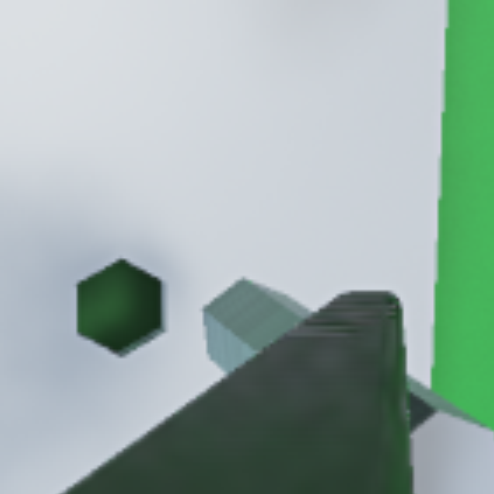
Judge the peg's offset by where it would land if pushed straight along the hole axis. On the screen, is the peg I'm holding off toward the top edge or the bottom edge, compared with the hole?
top
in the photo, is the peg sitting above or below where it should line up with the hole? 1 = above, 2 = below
1
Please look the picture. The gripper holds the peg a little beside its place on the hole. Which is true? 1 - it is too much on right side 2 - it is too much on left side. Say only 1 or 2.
1
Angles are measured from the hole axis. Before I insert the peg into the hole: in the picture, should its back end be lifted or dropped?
Lifted
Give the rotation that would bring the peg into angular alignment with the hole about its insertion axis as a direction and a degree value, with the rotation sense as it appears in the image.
clockwise 8 deg
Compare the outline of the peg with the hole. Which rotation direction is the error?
Counterclockwise
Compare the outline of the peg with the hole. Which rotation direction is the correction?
Clockwise
